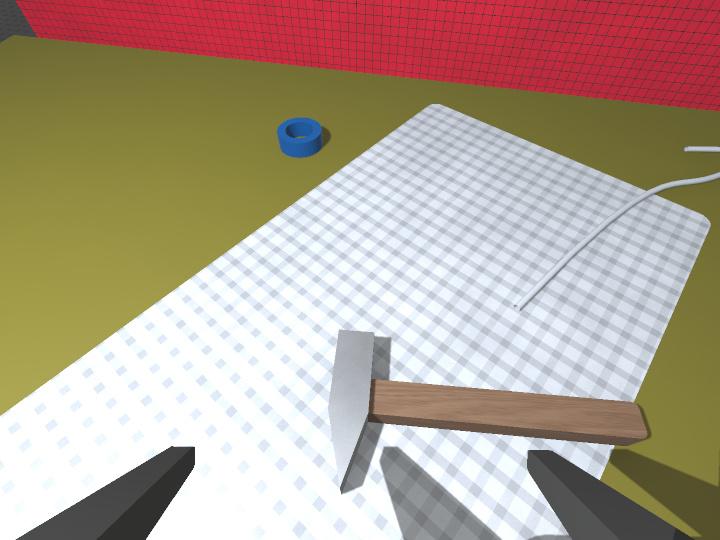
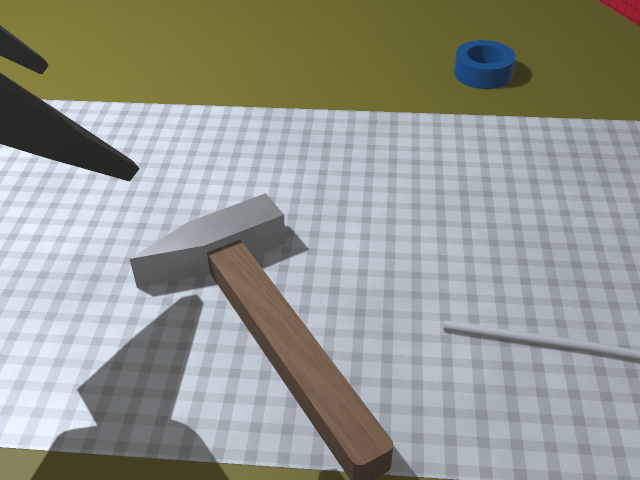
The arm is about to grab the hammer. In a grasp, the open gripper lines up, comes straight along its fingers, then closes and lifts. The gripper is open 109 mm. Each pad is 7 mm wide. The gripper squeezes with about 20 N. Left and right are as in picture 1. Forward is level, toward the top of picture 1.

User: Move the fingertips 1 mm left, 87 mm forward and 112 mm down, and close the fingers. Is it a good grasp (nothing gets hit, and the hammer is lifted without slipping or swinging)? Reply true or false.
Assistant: false

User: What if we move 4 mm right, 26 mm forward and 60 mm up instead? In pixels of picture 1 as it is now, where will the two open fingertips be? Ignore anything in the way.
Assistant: (154, 288) and (597, 291)

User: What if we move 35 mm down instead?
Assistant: (224, 475) and (497, 478)

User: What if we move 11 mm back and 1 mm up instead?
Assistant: (185, 494) and (537, 498)

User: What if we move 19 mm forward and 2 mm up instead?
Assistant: (206, 396) and (515, 399)

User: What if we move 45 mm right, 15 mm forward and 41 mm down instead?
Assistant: (338, 438) and (590, 440)

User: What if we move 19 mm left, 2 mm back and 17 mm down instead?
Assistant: (156, 471) and (458, 475)

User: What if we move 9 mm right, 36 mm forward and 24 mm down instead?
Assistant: (254, 378) and (506, 381)

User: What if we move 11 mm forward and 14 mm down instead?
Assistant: (215, 433) and (506, 436)
